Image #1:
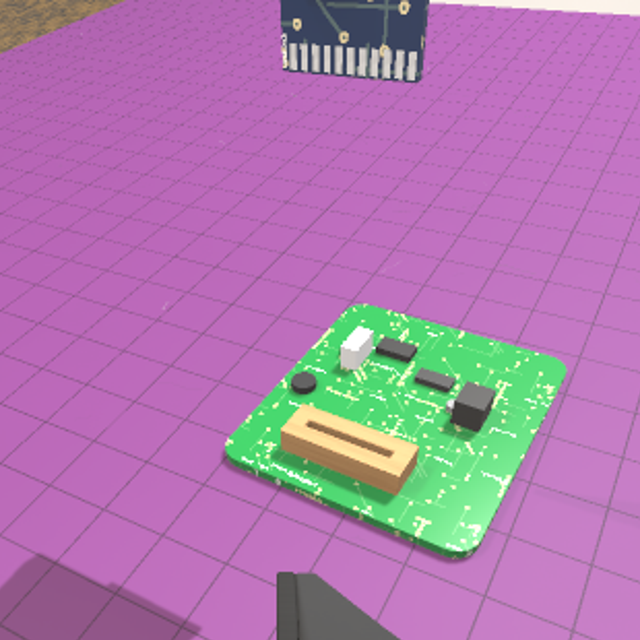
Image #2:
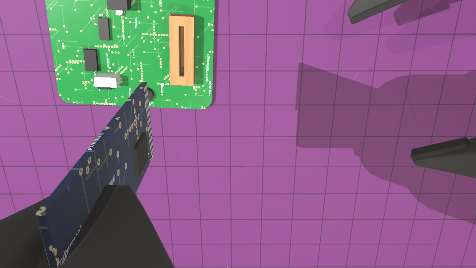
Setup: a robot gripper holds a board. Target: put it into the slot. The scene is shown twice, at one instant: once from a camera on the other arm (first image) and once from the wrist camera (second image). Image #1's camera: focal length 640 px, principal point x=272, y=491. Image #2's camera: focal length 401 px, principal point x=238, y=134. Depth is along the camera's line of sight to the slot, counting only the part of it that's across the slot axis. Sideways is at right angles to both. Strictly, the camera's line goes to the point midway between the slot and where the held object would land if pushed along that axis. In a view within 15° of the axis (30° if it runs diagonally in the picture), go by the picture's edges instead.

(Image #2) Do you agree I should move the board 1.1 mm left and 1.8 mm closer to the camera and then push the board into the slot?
Not yet. Twist the board 3° clockwise, as seen from its rear end. Then make that move, and slide it straight in.
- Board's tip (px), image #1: x=349, y=75
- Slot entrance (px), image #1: x=348, y=437
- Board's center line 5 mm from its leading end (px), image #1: x=350, y=37
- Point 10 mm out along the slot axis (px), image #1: x=349, y=407
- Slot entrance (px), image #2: x=181, y=52
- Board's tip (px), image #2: x=148, y=119
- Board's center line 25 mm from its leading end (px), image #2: x=123, y=160
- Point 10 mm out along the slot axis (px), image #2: x=178, y=57
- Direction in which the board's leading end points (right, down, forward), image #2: [0.03, -0.43, 0.90]
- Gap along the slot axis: 79.0 mm
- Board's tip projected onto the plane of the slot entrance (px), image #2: x=181, y=56
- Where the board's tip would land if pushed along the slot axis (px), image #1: x=340, y=435
